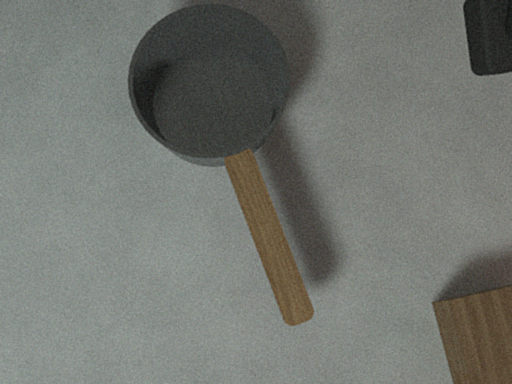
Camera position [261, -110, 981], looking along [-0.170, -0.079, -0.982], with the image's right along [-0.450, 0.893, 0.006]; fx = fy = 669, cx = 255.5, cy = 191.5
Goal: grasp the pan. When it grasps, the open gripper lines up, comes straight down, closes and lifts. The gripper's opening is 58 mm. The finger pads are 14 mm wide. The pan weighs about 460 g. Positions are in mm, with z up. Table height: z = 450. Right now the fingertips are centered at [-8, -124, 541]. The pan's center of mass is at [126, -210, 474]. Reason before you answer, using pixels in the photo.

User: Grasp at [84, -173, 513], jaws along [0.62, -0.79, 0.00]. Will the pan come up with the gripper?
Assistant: Open fingertips: [245, 69] and [321, 55]
Their height above the table: 63 mm
Way in: clear.
Between the pads: nothing. They close 4 mm short of it.
Answer: No.
